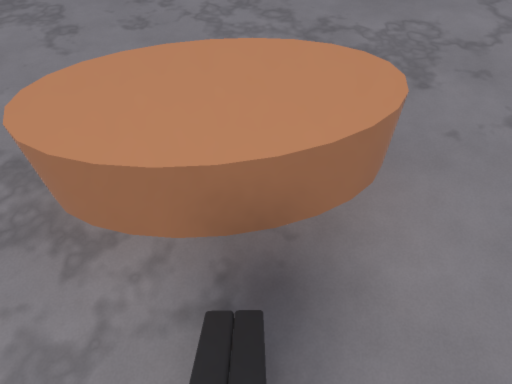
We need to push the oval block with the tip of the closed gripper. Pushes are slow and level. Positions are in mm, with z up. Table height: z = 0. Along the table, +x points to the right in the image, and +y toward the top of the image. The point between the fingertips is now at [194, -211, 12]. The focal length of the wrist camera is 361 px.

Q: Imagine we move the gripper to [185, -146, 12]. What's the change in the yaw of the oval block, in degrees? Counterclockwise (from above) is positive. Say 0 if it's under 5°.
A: 0

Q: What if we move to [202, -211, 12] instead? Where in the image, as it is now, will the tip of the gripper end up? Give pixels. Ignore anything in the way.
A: [260, 337]
